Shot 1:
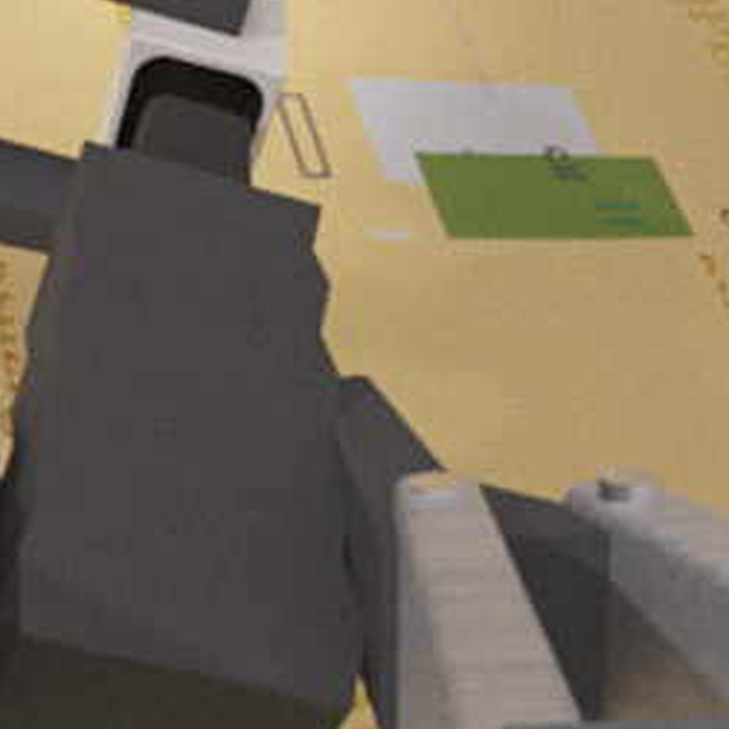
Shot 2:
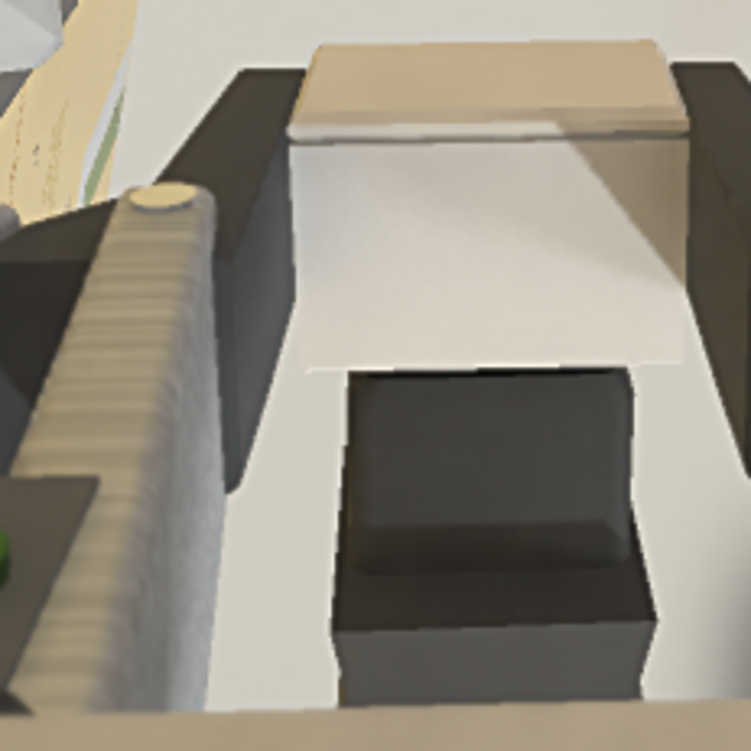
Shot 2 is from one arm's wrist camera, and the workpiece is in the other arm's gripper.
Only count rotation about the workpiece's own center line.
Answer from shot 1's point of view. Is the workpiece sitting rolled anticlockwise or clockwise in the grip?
Clockwise
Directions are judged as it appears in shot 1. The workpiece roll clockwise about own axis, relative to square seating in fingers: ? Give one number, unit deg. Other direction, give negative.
18.1
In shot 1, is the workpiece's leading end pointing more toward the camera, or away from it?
Away
